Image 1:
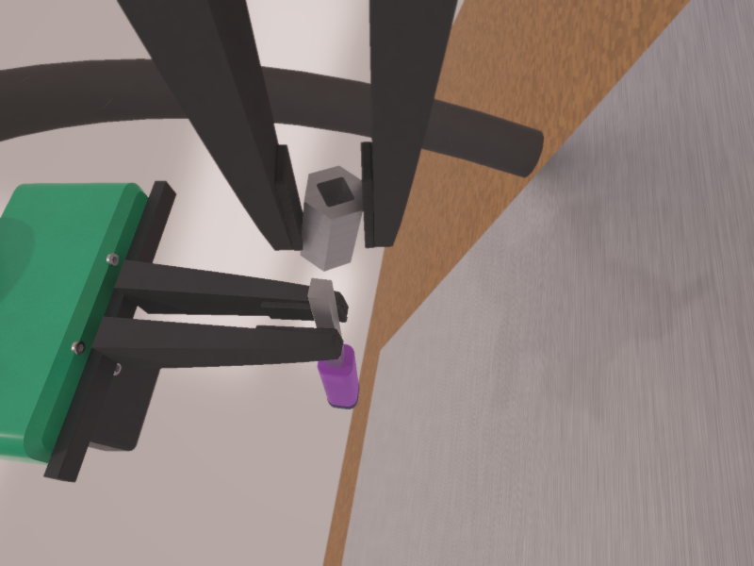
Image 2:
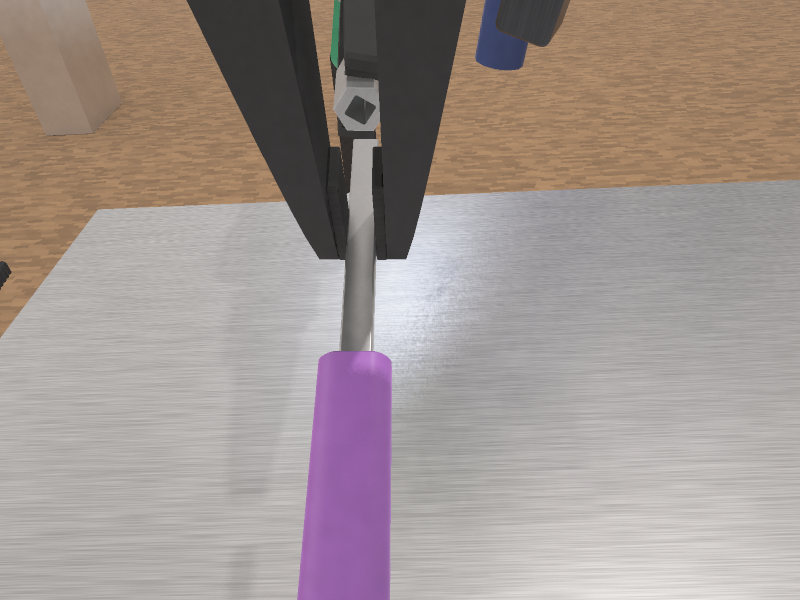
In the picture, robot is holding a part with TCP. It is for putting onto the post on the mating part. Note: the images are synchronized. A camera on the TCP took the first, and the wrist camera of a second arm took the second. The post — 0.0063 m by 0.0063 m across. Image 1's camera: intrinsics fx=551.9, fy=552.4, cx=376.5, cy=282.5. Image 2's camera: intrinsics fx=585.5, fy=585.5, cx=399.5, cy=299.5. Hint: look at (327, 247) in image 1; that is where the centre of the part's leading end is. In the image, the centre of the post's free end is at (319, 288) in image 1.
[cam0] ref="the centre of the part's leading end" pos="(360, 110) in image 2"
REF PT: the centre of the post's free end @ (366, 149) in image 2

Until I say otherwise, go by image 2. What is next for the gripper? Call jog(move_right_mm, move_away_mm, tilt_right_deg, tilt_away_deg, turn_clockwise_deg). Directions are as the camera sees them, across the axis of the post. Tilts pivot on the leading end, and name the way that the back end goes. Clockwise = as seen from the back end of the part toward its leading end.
jog(2.2, -3.7, 1, -9, 33)
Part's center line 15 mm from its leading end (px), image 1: (332, 214)
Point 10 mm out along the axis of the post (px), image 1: (316, 272)
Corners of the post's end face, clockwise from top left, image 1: (311, 277), (332, 280), (329, 299), (307, 297)
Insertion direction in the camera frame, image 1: [0.01, 0.45, 0.89]
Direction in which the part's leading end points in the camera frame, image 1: [-0.16, 0.46, 0.87]
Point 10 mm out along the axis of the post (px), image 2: (367, 123)
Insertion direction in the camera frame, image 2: [0.00, 0.82, -0.57]
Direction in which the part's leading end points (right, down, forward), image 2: [0.04, 0.72, -0.69]
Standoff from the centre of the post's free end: 20.0 mm
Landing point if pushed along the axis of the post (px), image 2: (357, 159)
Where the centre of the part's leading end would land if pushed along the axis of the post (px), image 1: (333, 282)
